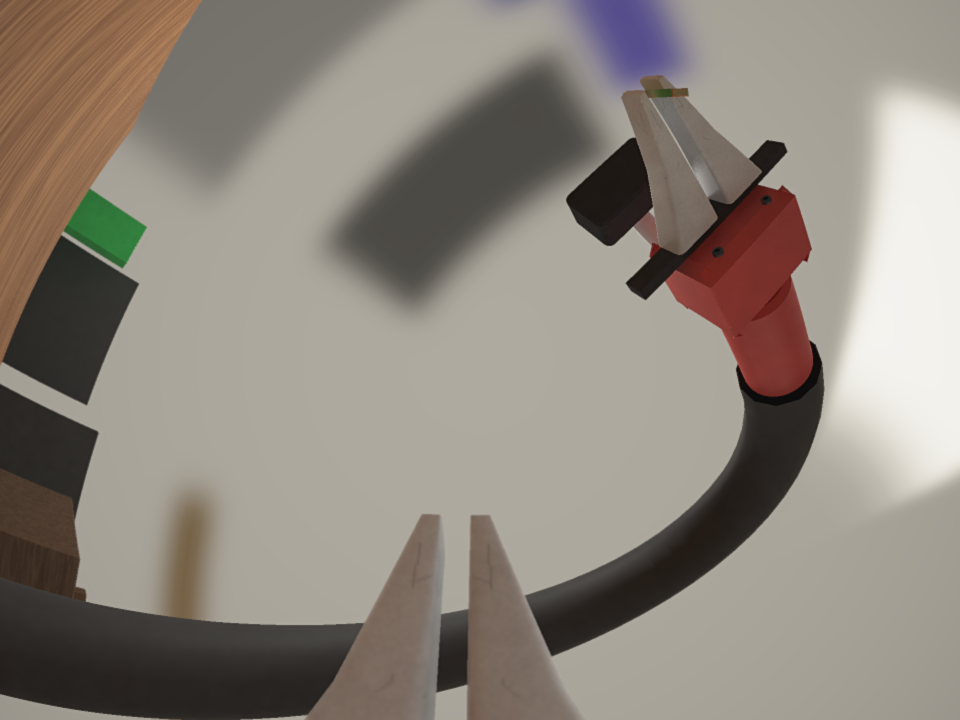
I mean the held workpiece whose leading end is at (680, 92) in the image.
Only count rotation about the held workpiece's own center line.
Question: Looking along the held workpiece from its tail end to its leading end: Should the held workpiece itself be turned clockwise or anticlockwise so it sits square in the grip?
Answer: Clockwise
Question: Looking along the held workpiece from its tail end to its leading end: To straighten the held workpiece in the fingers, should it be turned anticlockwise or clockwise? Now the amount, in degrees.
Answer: 31° clockwise
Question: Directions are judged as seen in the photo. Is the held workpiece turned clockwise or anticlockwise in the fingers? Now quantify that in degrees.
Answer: 31° clockwise
